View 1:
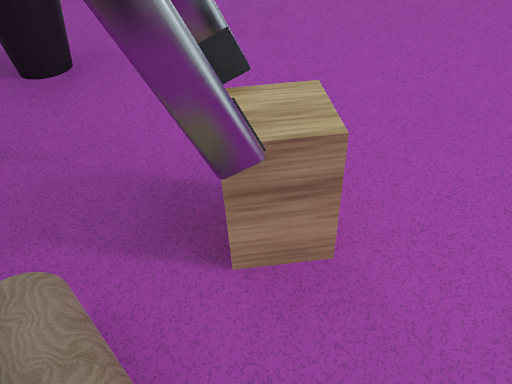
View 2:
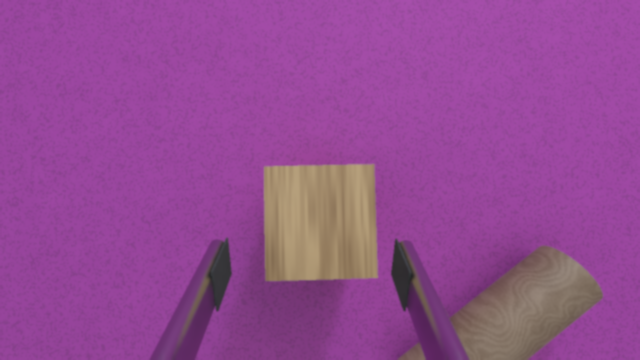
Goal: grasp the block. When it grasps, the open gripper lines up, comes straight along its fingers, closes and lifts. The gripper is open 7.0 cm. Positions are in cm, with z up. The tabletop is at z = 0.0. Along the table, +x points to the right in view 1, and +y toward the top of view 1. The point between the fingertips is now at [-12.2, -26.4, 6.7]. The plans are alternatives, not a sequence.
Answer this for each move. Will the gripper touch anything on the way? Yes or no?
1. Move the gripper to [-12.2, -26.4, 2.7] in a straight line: No
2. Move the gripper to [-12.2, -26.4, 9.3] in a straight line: No
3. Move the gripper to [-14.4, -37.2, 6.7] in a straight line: Yes
